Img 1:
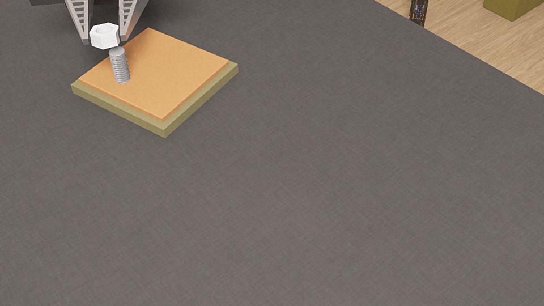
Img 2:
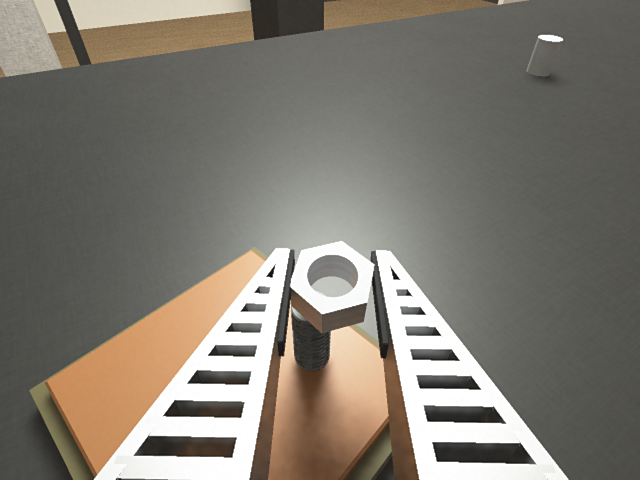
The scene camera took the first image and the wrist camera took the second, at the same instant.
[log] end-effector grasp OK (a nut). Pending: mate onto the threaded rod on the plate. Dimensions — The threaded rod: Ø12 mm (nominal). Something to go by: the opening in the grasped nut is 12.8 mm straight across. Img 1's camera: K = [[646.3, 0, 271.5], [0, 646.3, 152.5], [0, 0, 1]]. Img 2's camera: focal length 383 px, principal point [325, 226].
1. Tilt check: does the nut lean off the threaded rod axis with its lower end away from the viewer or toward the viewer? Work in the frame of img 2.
away

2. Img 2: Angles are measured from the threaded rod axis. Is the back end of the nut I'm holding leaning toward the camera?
Yes.

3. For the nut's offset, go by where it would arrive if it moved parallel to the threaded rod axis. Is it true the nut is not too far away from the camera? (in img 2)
Yes

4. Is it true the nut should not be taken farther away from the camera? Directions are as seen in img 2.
No

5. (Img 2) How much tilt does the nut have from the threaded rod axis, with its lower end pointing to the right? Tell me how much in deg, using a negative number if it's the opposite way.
0

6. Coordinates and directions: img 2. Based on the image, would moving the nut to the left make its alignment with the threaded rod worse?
No

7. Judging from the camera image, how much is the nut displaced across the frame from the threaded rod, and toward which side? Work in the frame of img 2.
5.7 mm toward the right
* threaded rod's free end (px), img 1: [116, 50]
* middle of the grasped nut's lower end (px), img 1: [107, 42]
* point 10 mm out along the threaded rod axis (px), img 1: [114, 39]
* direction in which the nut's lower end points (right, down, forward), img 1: [0.04, 0.79, 0.61]
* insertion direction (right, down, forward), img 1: [0.02, 0.70, 0.71]
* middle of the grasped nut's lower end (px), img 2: [331, 296]
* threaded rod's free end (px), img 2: [311, 305]
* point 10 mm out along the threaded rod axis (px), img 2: [310, 282]
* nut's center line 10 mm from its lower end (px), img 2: [332, 275]
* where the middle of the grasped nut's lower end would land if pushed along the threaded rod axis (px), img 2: [331, 312]
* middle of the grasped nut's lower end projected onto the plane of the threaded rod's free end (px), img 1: [108, 50]
